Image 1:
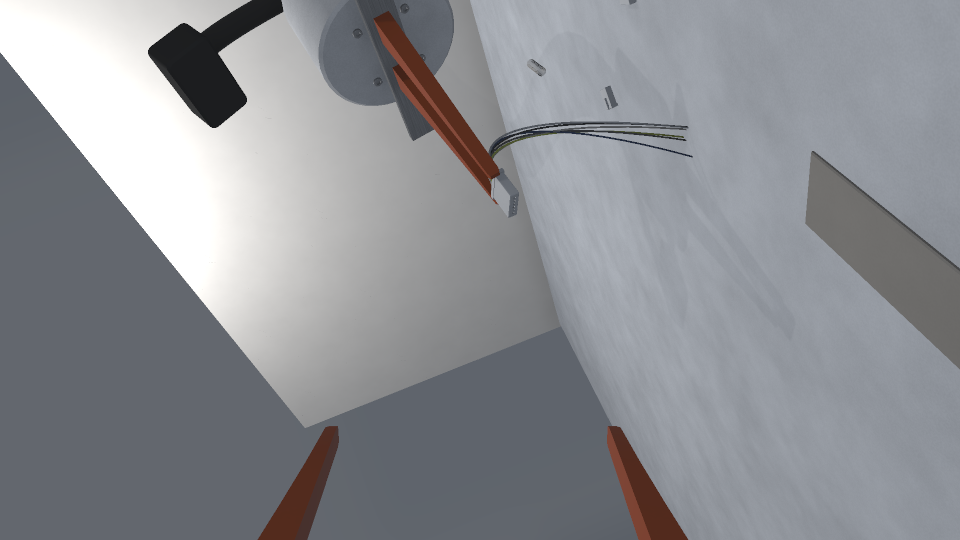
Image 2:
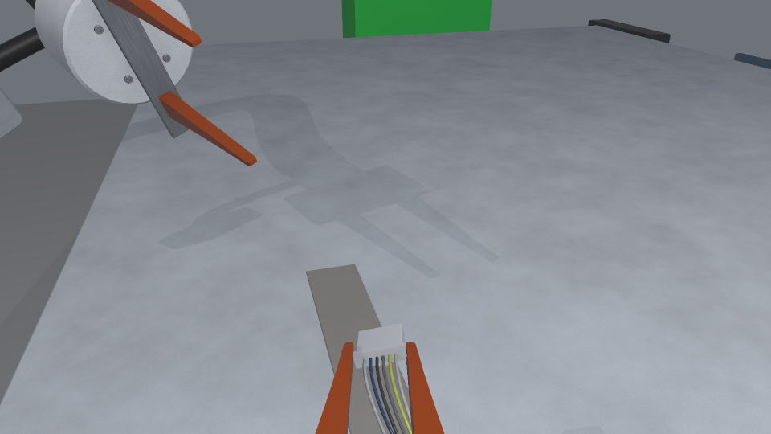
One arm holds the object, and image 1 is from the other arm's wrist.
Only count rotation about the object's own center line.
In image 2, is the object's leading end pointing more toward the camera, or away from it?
away
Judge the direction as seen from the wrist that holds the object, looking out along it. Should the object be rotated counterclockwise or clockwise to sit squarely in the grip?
clockwise
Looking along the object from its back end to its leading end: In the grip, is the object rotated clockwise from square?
no
